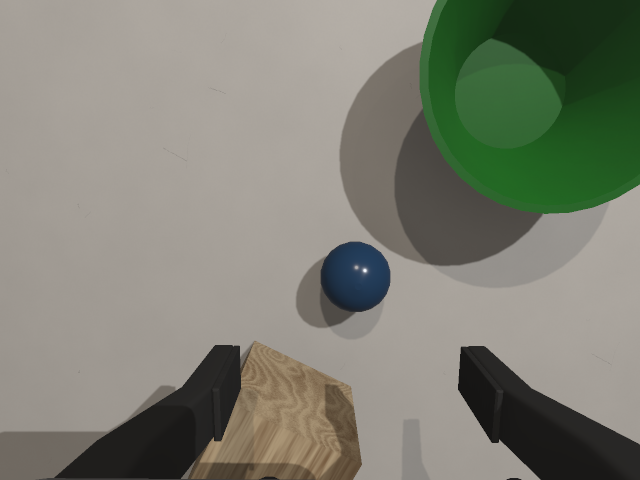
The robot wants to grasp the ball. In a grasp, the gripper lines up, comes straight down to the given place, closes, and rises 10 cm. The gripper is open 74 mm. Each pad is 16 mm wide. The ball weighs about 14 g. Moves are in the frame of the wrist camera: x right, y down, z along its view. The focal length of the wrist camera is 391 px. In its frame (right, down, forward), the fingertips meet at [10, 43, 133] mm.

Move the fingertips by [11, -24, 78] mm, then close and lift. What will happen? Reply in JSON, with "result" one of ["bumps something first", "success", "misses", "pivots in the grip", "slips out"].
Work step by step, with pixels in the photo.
Open fingertips: [290, 274] and [428, 275]
Their height above the table: 5 mm
Way in: clear.
The fingers overlap it by 30 mm from their tips.
Width at the pads: 34 mm
Once gripped, the pads press on it head-on.
Weight: about 14 g
Center of mass: [355, 276], 3 mm horizontally from the middle of where it's gripped
The pads can hold that.
Answer: {"result": "success"}

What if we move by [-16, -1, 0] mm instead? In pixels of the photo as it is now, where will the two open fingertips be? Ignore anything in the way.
[193, 362] and [411, 363]

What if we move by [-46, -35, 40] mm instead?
[154, 258] and [322, 259]

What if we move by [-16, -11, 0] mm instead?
[194, 335] and [412, 336]

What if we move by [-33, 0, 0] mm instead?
[142, 366] and [360, 367]

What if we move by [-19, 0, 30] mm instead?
[210, 343] and [388, 344]

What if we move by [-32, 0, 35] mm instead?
[183, 340] and [356, 341]
